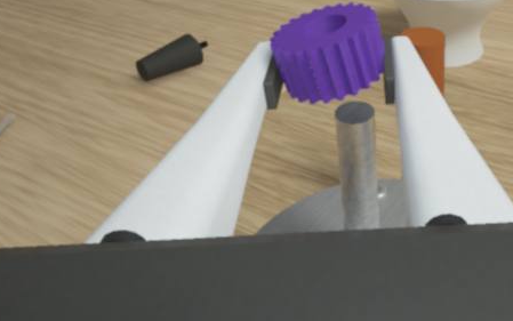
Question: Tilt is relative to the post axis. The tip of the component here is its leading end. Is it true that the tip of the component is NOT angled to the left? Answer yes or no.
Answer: yes
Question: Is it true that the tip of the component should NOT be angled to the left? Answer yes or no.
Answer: no
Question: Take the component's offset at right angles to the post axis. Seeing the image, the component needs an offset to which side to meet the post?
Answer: The right
